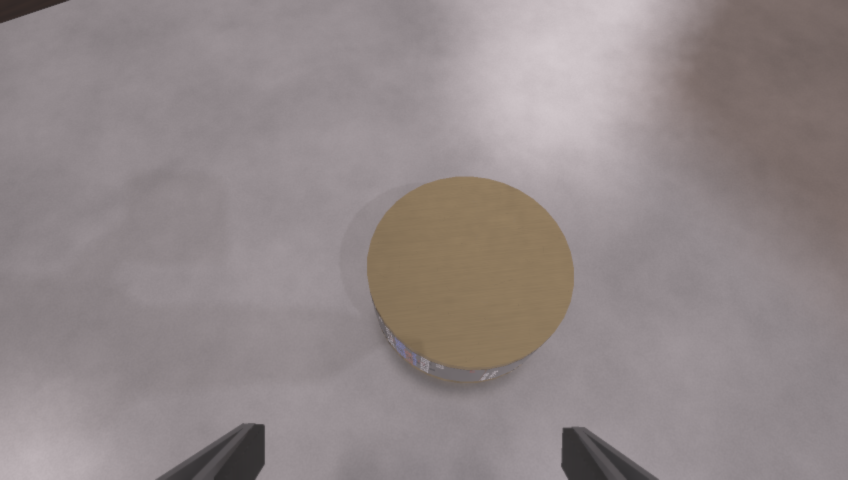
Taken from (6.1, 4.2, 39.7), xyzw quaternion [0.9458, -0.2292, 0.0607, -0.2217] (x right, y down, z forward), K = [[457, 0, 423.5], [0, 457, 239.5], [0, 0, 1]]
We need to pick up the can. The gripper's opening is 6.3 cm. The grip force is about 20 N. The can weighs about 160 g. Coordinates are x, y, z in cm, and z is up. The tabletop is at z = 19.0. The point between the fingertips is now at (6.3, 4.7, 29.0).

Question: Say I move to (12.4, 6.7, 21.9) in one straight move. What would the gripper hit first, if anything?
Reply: The can
